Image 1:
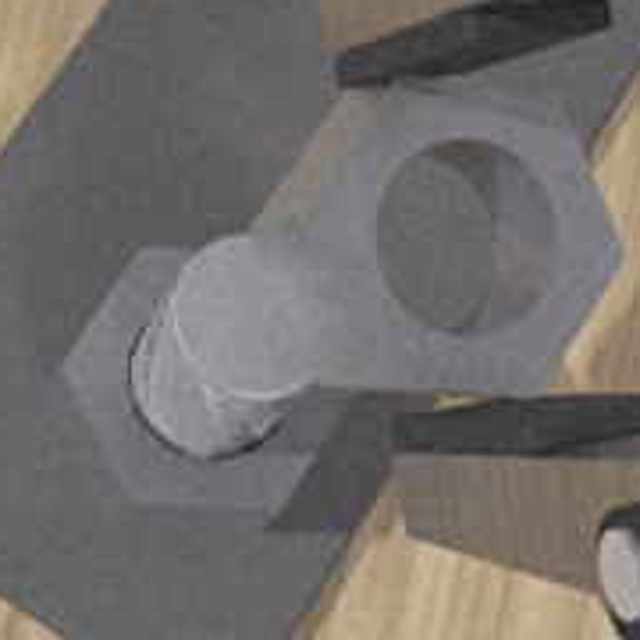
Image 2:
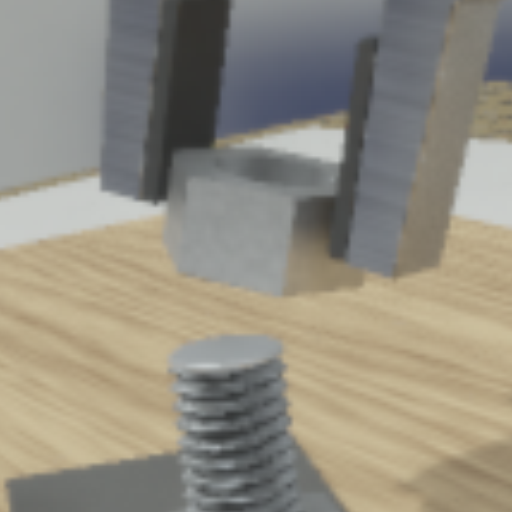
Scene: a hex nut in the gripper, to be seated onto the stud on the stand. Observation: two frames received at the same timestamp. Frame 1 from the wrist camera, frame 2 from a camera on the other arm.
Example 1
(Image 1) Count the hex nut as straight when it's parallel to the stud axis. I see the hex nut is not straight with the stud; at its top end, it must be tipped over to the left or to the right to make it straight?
It must be tipped to the left.
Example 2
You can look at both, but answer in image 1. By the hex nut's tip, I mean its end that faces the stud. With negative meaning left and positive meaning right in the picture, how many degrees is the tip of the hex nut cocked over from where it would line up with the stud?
-8°
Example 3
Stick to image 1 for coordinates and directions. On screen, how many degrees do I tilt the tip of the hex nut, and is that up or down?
12°, down
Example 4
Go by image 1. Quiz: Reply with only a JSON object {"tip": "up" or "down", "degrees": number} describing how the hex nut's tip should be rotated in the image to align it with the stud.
{"tip": "down", "degrees": 12}
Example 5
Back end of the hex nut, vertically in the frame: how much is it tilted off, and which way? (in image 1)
12°, down
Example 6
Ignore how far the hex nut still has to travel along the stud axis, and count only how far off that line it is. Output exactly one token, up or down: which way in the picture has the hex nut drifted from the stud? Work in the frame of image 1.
up
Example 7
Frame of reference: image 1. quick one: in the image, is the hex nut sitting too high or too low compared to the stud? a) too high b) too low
a
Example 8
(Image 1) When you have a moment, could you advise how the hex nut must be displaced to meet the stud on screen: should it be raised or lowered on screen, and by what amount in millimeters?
Lowered, 3.5 mm
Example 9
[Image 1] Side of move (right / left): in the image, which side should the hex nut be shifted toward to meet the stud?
Left
